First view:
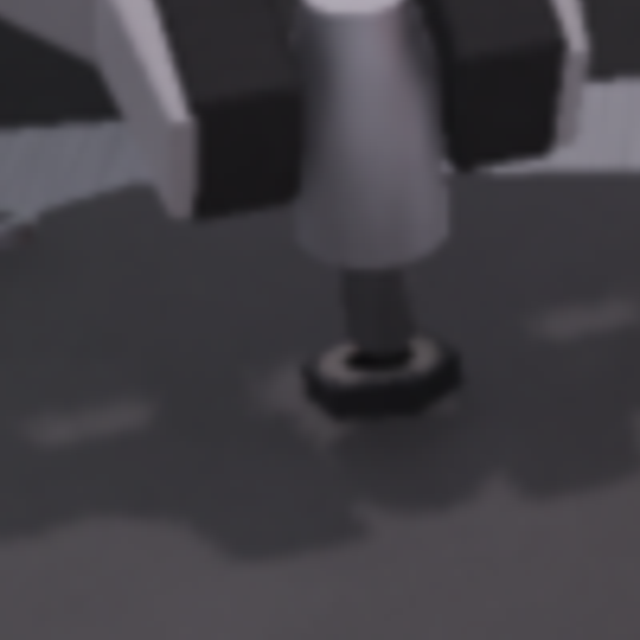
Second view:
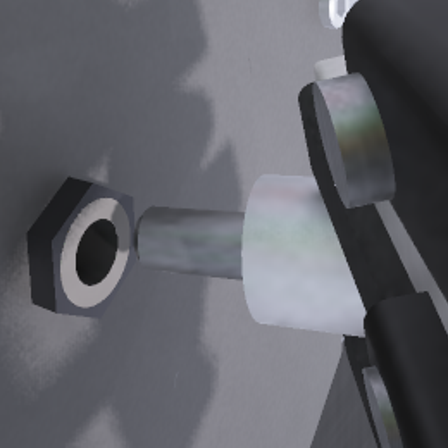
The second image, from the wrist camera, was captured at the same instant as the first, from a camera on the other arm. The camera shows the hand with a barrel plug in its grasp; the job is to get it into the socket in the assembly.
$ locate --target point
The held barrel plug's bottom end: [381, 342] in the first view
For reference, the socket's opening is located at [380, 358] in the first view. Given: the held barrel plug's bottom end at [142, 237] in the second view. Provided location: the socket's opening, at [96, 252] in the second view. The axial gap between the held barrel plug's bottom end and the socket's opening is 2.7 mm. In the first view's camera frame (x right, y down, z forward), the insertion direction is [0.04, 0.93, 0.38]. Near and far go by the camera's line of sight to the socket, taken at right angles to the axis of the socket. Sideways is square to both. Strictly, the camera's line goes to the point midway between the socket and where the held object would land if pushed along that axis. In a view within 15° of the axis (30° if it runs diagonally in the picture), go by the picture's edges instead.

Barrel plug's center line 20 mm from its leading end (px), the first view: [365, 131]
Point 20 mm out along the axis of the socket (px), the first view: [348, 128]
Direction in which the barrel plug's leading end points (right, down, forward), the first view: [-0.06, 0.83, 0.55]
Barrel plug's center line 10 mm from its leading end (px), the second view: [252, 246]
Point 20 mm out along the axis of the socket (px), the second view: [311, 320]
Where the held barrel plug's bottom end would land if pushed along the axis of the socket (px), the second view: [118, 230]
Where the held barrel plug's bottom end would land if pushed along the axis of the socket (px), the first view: [386, 373]
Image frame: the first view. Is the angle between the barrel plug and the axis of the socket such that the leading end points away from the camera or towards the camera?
Away
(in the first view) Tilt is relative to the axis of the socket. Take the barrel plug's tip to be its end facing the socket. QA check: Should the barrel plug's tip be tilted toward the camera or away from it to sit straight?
The tip should be tilted 12° toward the camera.
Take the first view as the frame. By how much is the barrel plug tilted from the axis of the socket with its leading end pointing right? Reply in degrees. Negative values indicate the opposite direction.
-3
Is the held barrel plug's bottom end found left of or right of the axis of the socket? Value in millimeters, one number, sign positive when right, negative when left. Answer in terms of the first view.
0.3
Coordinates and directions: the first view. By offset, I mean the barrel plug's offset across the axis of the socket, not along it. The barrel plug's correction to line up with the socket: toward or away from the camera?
Away
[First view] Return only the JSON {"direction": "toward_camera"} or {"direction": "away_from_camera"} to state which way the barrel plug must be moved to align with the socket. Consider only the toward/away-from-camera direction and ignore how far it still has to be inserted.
{"direction": "away_from_camera"}
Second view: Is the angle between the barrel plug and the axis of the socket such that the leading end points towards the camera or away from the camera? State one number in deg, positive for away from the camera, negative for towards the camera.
-8
